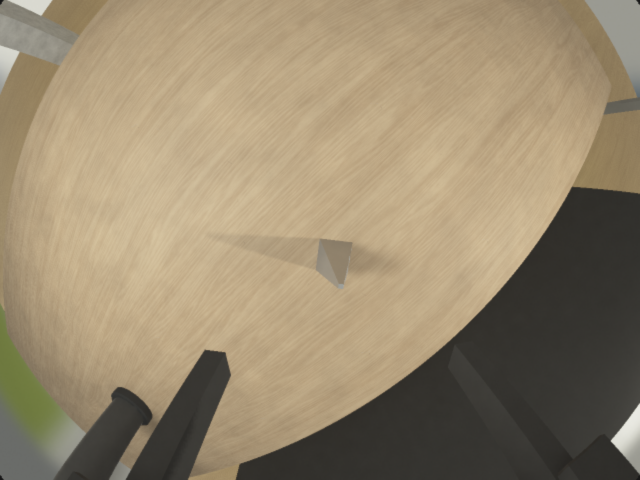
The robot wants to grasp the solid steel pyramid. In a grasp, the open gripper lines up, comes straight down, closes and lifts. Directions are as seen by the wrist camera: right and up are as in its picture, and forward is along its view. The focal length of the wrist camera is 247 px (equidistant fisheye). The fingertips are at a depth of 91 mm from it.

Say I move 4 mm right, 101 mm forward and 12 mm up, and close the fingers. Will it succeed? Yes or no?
No
